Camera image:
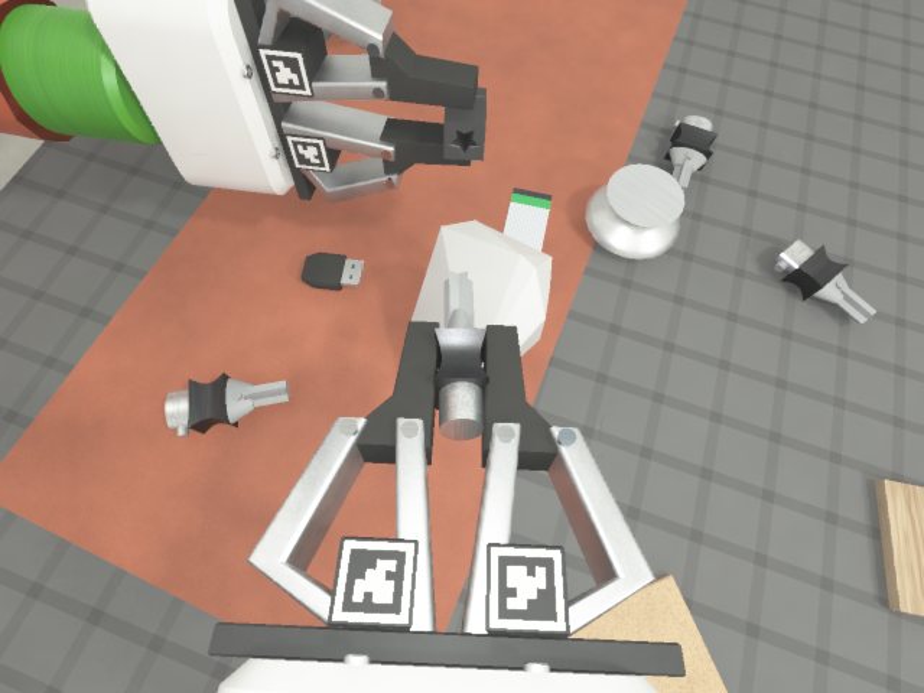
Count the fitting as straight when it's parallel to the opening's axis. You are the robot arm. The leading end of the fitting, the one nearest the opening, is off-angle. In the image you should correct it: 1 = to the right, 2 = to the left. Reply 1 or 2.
1
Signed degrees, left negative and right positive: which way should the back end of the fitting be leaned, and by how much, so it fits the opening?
-4°
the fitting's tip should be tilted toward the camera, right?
no
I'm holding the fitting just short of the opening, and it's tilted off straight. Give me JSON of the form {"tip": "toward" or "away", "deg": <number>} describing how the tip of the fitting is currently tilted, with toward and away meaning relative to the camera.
{"tip": "toward", "deg": 3}
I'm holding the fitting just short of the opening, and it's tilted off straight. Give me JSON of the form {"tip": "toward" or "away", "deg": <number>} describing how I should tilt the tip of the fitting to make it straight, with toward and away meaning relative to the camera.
{"tip": "away", "deg": 3}
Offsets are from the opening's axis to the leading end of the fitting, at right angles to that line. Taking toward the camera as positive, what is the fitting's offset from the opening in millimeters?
-4.4 mm
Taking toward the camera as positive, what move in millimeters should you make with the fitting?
4.4 mm
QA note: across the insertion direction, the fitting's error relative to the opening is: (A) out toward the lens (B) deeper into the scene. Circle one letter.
B
